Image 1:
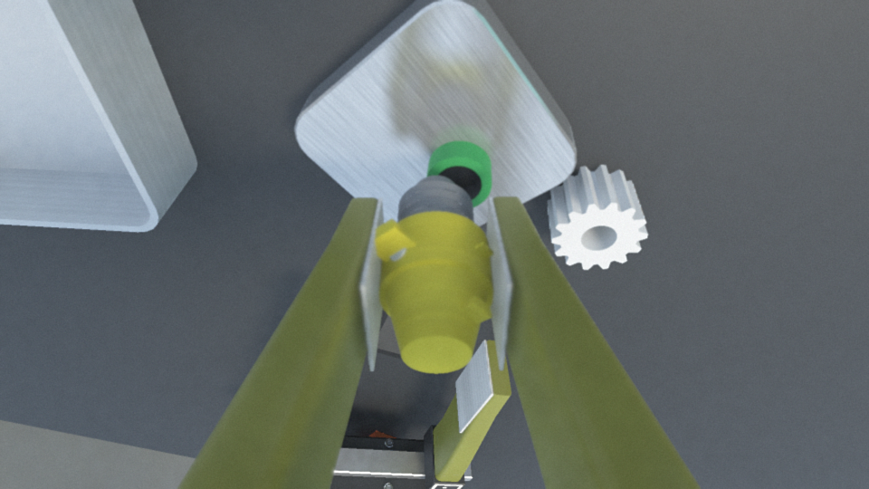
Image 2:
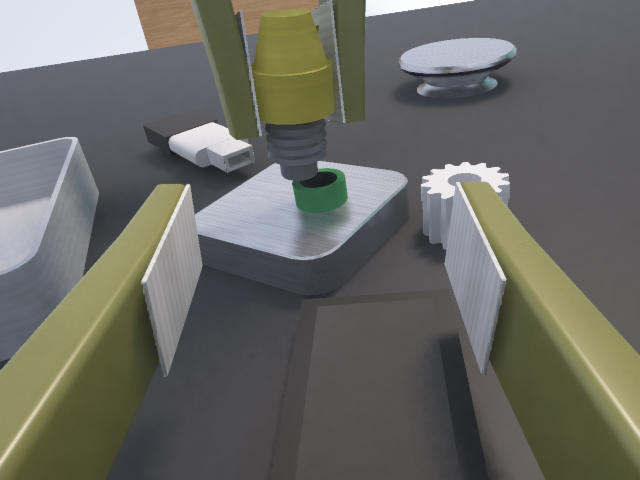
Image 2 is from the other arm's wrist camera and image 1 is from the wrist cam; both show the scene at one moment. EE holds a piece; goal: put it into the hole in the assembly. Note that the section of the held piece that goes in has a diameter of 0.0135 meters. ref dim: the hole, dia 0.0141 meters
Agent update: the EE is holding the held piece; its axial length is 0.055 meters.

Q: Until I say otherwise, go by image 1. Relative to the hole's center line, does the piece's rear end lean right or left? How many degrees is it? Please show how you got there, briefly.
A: Tip at (435,192)
50 mm back along its center line: (436,337)
If it were straight, that would be at (418,332)
The difference has a component of 18.9 px right
At about 4.47 px/mm, that's 18.9 / 4.47 = 4.2 mm
Its rear end leans asin(4.2 / 50) = 5° that way, so its tip points left
Final answer: right, 5°
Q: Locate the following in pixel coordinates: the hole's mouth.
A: (458,184)
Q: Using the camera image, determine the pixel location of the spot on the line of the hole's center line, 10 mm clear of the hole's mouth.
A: (457,206)
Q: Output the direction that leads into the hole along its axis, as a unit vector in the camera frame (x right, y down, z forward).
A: [0.08, -0.70, 0.71]
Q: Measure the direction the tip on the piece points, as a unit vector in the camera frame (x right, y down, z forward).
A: [0.00, -0.73, 0.69]
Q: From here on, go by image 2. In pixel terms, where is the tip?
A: (299,173)
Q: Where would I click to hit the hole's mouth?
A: (318,179)
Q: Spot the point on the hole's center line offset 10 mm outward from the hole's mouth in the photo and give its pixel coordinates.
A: (314,154)
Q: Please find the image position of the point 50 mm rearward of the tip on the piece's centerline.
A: (287,28)
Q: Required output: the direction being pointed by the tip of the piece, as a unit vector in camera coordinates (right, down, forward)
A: [0.06, 0.85, 0.52]
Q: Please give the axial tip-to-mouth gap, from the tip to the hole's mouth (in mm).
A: 4.3 mm
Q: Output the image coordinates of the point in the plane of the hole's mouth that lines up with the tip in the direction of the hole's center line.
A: (301,183)
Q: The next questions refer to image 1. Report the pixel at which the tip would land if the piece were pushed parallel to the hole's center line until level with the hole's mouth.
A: (436,183)
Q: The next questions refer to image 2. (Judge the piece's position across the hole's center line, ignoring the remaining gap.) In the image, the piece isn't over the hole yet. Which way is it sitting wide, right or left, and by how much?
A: Left, 6.5 mm
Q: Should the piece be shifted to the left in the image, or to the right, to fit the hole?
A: It should be shifted to the right.
